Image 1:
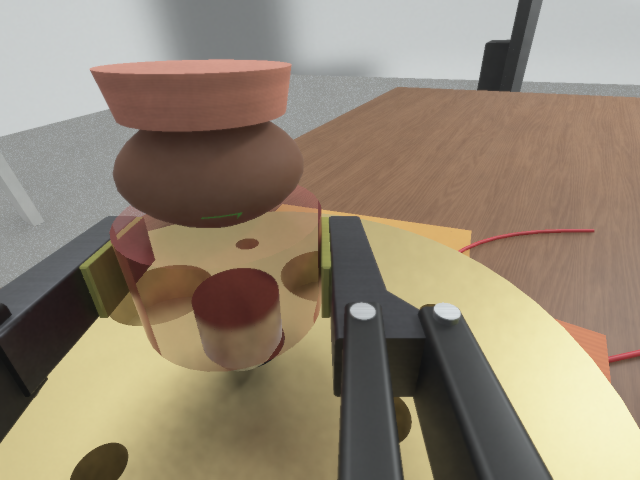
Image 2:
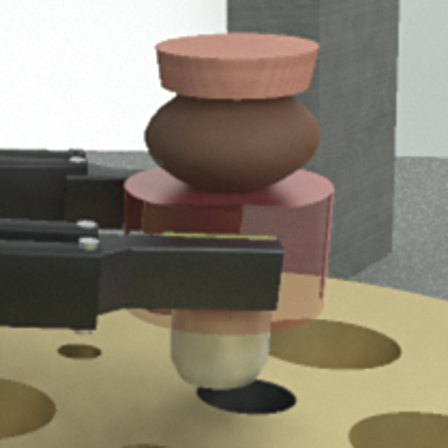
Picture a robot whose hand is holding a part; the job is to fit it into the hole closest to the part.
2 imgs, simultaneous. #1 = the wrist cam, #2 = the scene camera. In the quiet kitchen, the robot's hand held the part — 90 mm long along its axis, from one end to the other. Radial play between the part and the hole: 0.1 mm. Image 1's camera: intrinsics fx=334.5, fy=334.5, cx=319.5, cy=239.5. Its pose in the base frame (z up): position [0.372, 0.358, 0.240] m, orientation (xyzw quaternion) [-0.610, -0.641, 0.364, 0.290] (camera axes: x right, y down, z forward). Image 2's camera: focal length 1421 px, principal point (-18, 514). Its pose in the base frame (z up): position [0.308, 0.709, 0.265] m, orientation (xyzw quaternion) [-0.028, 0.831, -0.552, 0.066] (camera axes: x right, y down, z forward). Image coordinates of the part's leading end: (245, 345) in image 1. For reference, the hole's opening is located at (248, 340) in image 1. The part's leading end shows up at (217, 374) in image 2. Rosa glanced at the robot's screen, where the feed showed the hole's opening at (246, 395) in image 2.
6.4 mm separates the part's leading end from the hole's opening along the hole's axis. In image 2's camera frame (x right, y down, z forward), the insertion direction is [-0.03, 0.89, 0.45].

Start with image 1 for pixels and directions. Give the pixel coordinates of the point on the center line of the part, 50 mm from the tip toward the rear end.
(224, 223)

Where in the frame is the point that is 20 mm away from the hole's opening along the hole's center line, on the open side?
(242, 299)

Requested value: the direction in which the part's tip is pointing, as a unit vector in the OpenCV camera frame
[0.00, 0.85, 0.52]

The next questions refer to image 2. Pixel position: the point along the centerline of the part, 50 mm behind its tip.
(227, 199)

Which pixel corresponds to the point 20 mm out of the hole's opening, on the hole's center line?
(254, 329)

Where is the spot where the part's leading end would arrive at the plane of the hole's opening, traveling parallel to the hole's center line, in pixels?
(215, 395)

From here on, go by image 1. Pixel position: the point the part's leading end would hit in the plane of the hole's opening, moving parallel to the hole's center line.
(246, 358)

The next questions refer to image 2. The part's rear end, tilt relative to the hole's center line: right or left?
left

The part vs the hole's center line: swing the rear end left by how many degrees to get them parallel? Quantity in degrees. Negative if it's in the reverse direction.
-3

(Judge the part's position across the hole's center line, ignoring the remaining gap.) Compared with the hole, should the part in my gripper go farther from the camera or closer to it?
It should go farther from the camera.

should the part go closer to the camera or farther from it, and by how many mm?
farther from the camera, 2.6 mm

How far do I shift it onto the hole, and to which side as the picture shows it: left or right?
8.6 mm to the right

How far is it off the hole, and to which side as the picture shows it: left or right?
8.6 mm to the left

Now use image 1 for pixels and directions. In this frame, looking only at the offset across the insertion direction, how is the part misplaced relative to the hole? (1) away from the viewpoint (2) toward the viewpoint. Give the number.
2

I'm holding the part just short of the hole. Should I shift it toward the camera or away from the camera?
I should shift it away from the camera.
